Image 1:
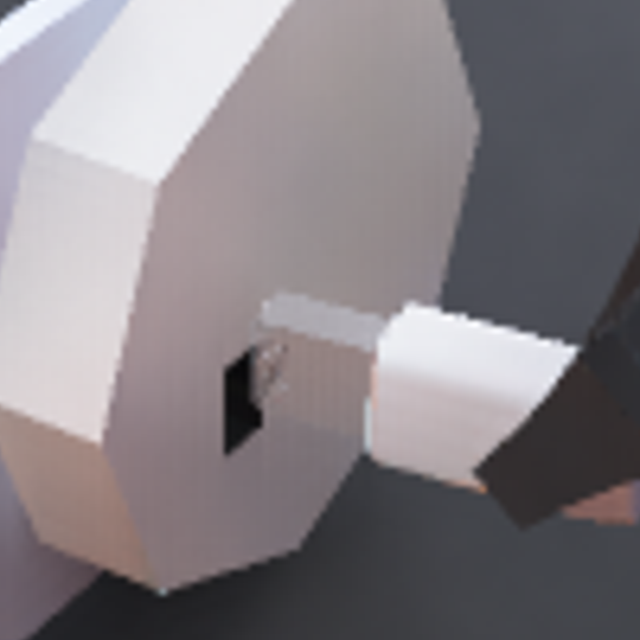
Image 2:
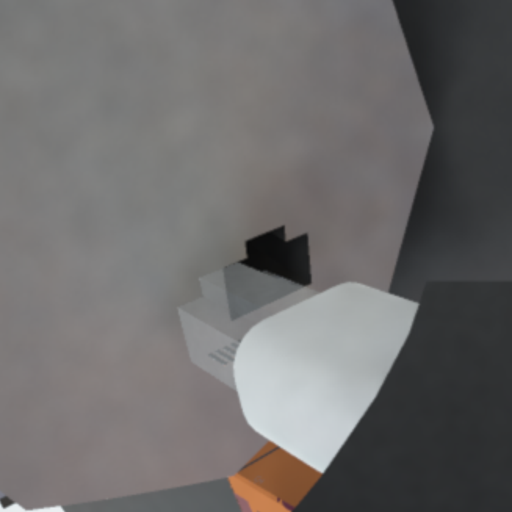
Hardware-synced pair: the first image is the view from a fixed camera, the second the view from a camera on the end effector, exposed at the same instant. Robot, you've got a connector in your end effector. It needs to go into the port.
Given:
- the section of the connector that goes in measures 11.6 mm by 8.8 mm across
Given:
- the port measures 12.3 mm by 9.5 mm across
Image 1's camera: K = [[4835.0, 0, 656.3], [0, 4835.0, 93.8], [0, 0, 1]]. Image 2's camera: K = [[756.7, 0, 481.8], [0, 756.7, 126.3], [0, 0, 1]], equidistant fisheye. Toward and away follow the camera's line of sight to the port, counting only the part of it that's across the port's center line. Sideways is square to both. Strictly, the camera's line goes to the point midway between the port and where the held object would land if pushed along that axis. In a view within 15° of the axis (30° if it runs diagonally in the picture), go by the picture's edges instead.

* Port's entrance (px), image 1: (243, 398)
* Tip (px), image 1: (264, 348)
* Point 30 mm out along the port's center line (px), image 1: (471, 487)
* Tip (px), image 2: (227, 314)
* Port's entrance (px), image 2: (269, 276)
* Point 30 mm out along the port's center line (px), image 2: (460, 392)
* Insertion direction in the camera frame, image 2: [-0.77, -0.24, 0.59]
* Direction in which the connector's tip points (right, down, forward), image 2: [-0.77, -0.08, 0.63]
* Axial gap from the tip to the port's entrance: 0.0030 m
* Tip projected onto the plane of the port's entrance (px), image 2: (212, 303)
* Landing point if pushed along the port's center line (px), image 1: (242, 339)
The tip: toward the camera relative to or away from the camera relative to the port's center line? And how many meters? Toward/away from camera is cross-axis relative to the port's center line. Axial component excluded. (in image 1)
Toward, 0.0055 m
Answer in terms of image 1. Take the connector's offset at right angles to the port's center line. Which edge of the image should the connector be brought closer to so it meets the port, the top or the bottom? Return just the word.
bottom
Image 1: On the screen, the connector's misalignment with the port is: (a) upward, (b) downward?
(a) upward
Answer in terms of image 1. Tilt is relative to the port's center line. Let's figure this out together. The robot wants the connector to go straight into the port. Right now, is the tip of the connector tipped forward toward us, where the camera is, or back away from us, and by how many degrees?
Forward toward us, 8 degrees.
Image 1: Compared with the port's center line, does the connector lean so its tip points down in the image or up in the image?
Down
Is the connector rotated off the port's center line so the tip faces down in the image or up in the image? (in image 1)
Down
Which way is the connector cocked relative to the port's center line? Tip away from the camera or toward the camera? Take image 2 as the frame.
Away
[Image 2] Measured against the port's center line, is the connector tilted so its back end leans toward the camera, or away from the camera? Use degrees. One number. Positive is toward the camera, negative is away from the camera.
7
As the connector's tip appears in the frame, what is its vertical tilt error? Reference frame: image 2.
Tip tilted down
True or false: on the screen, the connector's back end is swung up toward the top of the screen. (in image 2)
True
